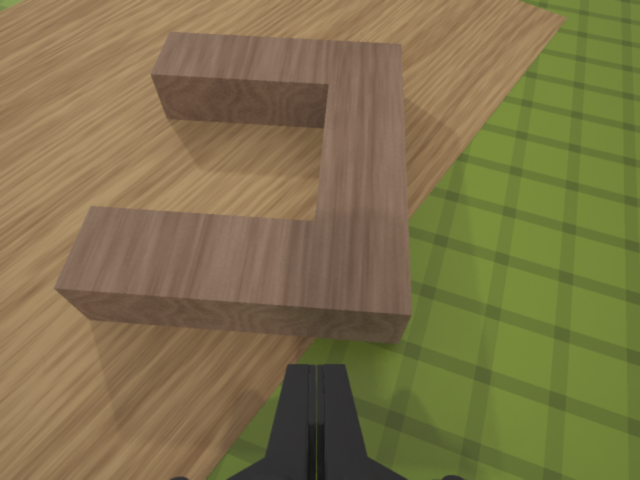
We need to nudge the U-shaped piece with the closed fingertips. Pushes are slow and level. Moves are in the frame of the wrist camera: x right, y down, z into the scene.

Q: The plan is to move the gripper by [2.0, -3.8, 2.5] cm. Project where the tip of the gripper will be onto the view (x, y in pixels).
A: [381, 245]

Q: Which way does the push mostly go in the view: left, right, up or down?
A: up

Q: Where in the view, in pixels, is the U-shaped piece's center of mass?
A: [289, 165]

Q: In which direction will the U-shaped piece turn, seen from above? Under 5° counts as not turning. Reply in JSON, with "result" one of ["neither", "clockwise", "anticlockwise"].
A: {"result": "anticlockwise"}

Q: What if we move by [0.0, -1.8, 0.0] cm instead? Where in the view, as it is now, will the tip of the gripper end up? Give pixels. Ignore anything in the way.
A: [316, 323]

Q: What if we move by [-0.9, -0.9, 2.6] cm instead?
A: [287, 336]

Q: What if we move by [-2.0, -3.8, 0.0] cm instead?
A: [240, 244]

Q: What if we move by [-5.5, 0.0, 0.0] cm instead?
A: [104, 392]
